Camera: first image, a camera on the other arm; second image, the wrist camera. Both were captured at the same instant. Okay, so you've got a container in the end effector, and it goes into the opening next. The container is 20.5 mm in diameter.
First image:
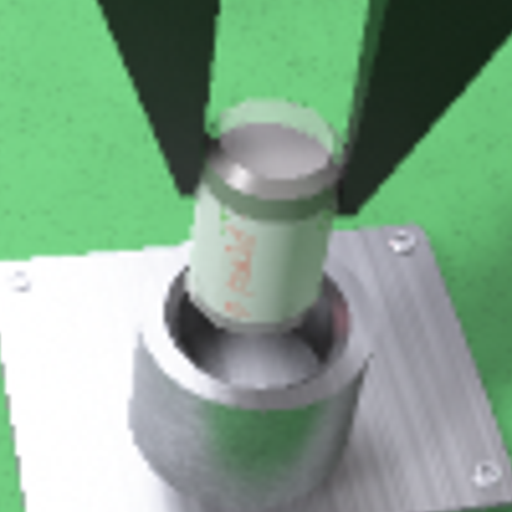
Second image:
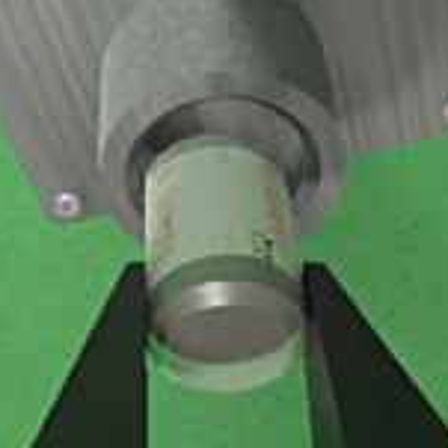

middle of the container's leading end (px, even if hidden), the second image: (214, 180)
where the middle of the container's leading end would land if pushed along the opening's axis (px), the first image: (249, 306)
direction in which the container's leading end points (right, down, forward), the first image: [0.04, 0.73, 0.69]
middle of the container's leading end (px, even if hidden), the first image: (251, 293)
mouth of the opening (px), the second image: (222, 176)
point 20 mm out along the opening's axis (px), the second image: (231, 269)
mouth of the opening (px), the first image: (257, 315)
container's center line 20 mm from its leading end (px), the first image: (266, 204)
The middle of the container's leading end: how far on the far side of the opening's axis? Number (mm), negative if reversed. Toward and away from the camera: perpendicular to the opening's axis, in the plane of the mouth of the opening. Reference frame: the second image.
-1.8
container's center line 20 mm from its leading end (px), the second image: (222, 275)
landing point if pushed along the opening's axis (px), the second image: (213, 167)
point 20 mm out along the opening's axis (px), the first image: (273, 227)
